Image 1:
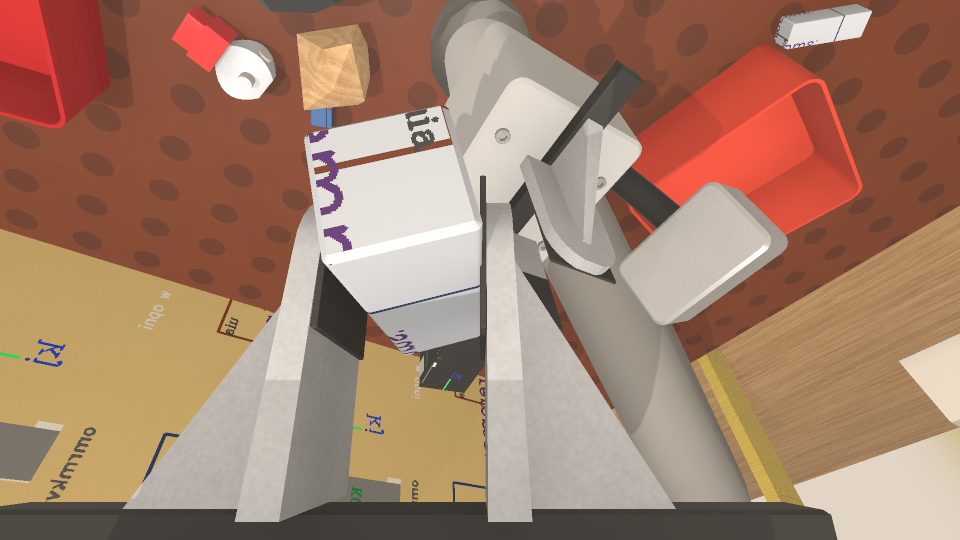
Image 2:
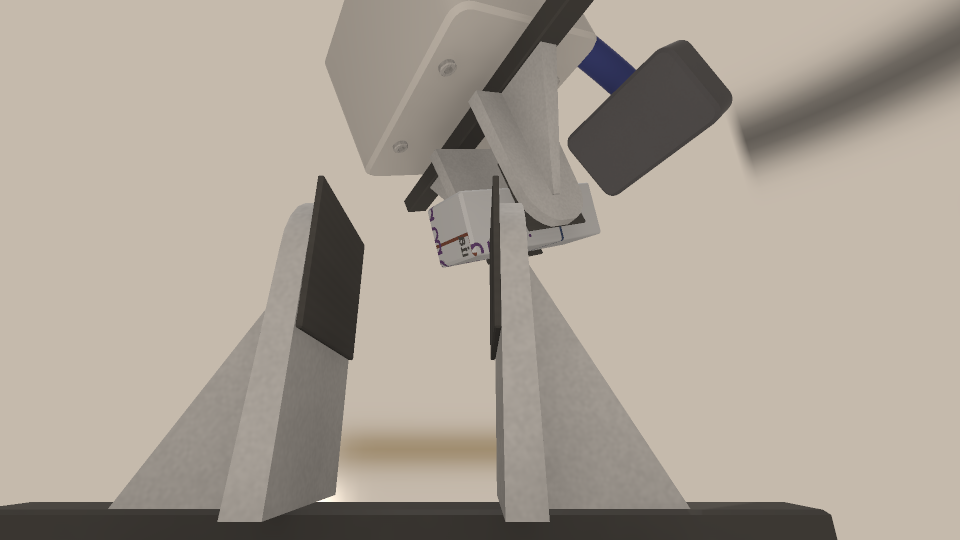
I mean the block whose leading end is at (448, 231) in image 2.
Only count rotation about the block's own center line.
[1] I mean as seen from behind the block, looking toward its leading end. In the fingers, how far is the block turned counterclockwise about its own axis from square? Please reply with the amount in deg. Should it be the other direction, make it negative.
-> 15
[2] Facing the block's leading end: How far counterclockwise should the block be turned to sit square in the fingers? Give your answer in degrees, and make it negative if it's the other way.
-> 15
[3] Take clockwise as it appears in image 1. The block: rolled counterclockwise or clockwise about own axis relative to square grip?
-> Counterclockwise
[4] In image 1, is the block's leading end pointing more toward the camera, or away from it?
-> Away
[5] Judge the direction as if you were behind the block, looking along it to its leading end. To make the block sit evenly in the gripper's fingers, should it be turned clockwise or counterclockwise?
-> Clockwise
